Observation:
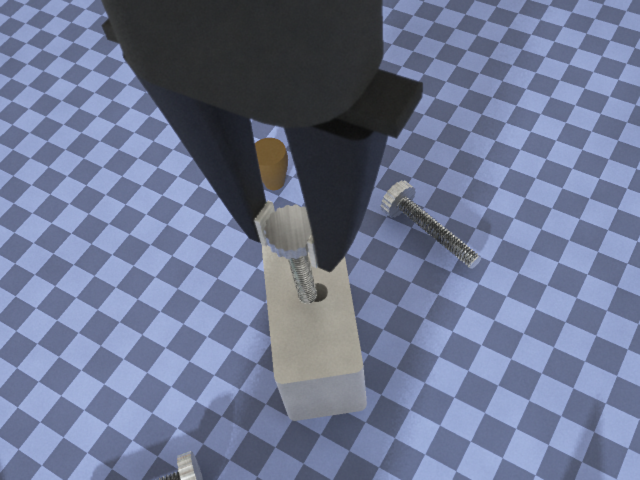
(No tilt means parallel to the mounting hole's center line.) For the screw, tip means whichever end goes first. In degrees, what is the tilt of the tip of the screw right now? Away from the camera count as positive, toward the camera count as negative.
+2.7°
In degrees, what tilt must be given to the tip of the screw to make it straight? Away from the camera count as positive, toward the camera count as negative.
-2.7°
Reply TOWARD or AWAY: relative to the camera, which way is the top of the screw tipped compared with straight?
TOWARD
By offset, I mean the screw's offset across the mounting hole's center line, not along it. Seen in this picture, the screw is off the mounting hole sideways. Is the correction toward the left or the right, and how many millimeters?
Toward the right, 4.2 mm
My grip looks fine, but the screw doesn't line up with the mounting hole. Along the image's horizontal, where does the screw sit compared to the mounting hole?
To the left of it.
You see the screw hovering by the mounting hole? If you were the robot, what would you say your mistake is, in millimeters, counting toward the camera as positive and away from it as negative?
+1.4 mm
